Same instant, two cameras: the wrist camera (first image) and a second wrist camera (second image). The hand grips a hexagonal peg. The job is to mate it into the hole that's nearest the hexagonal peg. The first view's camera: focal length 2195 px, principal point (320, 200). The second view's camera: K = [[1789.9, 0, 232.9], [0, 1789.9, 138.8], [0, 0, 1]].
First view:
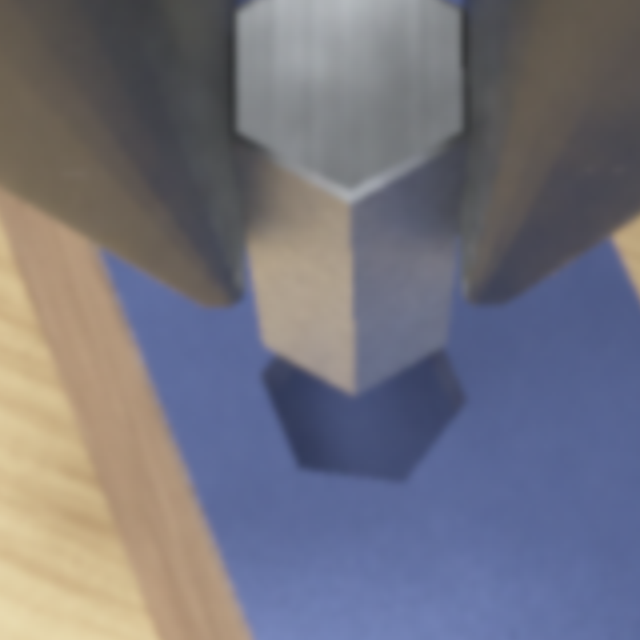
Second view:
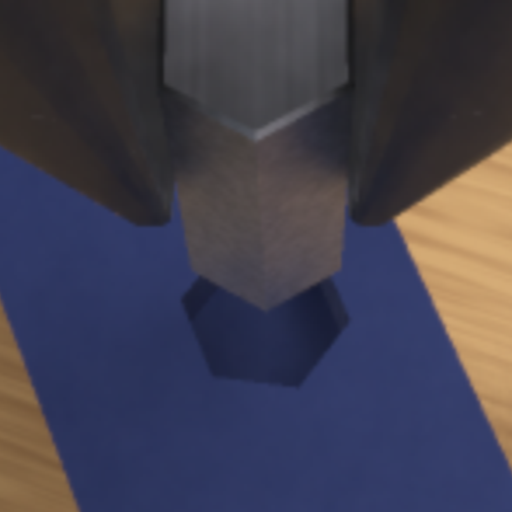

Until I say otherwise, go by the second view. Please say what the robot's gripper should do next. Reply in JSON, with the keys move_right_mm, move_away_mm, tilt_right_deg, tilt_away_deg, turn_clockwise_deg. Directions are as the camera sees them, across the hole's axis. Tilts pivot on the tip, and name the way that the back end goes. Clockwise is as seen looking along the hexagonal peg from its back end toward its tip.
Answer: {"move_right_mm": -0.5, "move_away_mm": 0.1, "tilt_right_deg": 0, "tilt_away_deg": 0, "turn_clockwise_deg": -22}
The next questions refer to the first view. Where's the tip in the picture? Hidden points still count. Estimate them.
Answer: (354, 296)
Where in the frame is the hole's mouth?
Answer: (363, 387)
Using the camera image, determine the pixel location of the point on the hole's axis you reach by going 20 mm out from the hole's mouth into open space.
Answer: (362, 324)
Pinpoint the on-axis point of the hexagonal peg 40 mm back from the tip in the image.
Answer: (350, 102)
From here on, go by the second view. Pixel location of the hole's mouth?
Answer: (265, 309)
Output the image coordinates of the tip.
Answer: (266, 230)
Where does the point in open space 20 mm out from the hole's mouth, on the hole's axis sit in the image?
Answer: (261, 254)
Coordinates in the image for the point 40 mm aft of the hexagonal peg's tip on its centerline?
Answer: (257, 62)
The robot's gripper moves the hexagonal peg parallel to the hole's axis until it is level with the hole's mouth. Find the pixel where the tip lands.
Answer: (270, 310)
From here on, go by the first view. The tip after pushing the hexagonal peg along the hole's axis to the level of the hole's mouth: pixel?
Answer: (357, 387)
